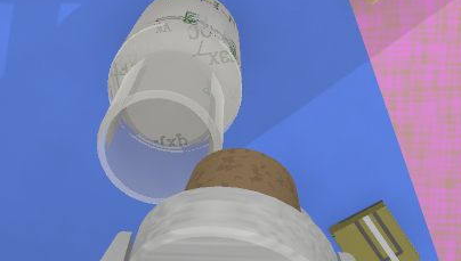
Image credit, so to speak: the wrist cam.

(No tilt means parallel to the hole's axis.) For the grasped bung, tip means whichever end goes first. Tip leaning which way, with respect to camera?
Toward the camera.
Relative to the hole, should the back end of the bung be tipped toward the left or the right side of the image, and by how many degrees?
Toward the right side, 5 degrees
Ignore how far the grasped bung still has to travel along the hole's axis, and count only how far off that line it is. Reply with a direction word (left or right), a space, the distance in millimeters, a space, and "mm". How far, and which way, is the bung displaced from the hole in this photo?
right 20 mm
